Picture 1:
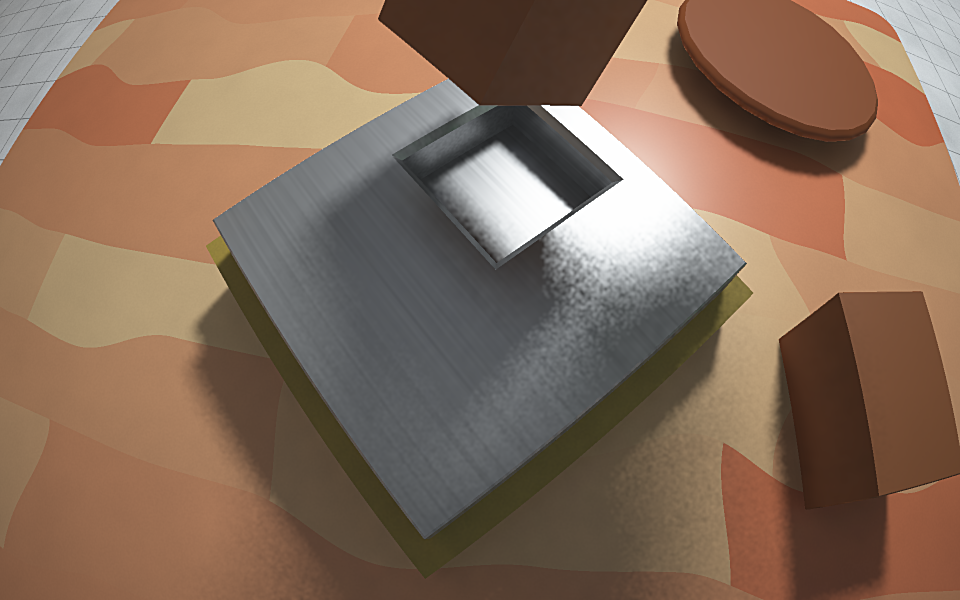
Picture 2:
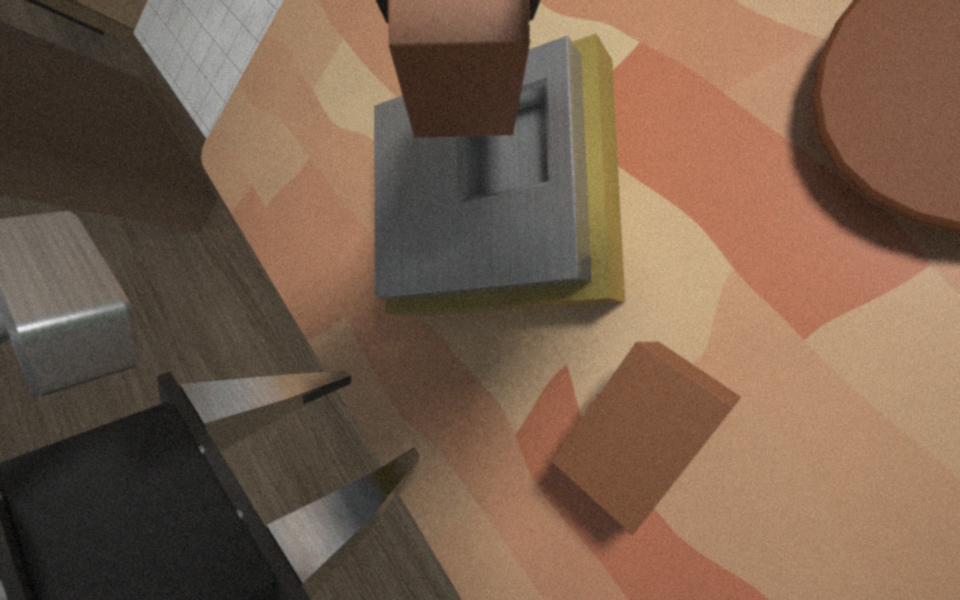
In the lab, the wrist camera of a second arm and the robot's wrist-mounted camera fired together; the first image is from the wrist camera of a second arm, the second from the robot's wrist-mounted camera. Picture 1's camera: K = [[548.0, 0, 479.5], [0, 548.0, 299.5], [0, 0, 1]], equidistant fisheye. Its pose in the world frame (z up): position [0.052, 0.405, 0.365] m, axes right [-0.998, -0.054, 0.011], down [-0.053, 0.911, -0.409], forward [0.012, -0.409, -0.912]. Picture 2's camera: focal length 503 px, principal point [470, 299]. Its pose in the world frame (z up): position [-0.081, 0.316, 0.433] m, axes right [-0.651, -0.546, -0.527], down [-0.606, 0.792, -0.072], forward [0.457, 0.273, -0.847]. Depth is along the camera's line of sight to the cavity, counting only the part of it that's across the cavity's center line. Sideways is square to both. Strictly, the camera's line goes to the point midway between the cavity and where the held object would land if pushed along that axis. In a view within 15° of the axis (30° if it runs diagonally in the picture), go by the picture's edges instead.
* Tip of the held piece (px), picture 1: [482, 62]
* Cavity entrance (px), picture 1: [507, 165]
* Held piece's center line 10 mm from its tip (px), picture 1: [501, 25]
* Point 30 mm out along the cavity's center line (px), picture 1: [514, 82]
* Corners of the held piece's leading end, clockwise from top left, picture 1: [377, 20], [484, 32], [580, 107], [479, 106]
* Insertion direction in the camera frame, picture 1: [-0.01, 0.41, 0.91]
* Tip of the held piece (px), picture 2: [462, 89]
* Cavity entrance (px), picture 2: [500, 142]
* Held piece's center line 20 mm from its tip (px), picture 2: [461, 59]
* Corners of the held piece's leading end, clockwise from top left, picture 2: [413, 44], [510, 42], [513, 135], [414, 138]
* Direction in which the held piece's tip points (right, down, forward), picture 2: [0.01, 0.10, 0.99]
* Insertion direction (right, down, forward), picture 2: [0.53, 0.07, 0.85]
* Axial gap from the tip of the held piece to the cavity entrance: 28.7 mm
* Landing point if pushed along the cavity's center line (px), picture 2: [499, 118]
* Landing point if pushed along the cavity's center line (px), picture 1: [480, 141]
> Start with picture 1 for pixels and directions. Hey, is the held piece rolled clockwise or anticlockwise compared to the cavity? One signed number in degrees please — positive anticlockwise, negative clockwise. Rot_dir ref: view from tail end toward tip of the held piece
0
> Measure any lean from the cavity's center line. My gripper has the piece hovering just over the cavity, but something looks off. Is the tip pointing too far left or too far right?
Too far left.
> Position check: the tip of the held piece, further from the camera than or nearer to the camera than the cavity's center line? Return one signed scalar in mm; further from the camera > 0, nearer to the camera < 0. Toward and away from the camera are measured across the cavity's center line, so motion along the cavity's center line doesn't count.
8.0
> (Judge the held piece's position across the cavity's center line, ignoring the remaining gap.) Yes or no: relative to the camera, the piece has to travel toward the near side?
Yes
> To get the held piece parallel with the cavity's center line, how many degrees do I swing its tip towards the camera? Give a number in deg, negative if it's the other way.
-22
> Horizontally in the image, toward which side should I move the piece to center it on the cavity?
The right.
